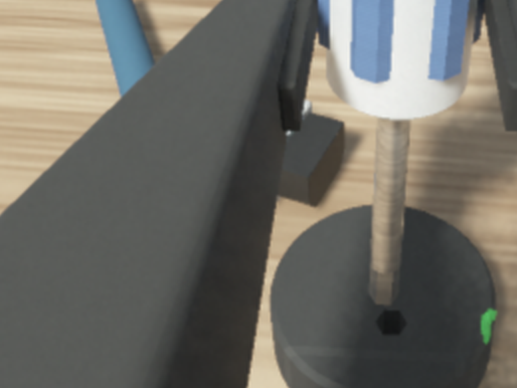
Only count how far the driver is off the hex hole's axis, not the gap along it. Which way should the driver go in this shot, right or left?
It should go right.

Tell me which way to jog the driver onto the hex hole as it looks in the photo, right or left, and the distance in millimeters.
Right, 2 millimeters

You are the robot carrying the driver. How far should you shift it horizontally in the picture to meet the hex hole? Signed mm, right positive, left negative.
+2 mm

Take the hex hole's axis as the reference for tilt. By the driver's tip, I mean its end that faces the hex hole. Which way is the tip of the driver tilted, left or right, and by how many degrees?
Left, 2 degrees

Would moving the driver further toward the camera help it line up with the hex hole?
No

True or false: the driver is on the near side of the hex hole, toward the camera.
True

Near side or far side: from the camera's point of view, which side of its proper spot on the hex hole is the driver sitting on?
Near side
